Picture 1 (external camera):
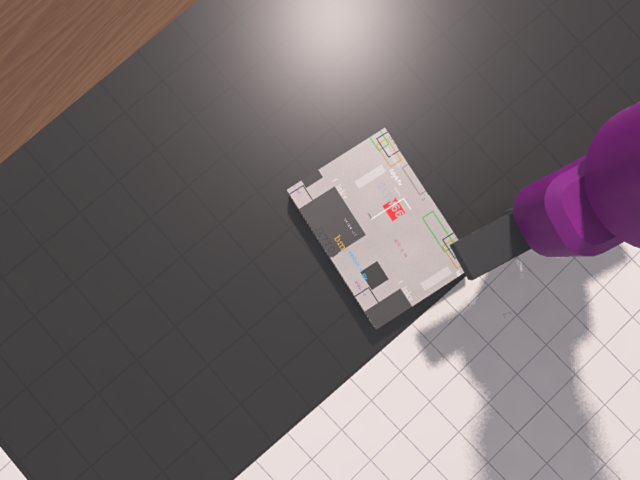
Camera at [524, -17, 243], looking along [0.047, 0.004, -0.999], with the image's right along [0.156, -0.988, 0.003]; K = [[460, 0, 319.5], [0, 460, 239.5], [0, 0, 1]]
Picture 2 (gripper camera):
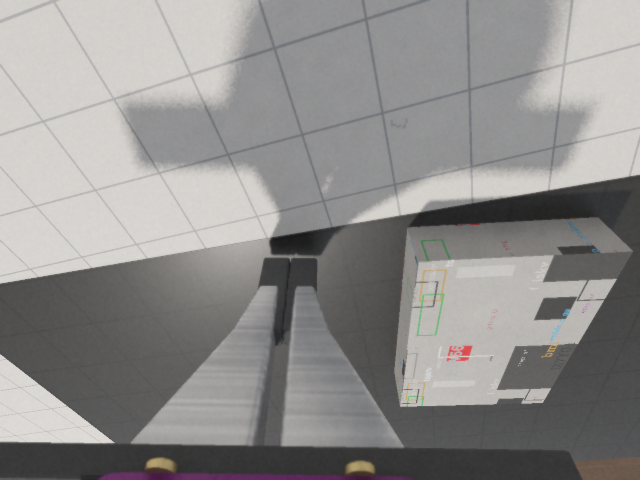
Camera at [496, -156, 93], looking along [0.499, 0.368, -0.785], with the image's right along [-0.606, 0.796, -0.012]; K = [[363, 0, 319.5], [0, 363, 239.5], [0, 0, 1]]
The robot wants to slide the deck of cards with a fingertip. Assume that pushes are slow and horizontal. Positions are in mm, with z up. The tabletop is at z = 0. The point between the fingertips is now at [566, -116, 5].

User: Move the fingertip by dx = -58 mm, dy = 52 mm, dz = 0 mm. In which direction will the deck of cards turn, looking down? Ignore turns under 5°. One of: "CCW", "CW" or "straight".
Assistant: CW
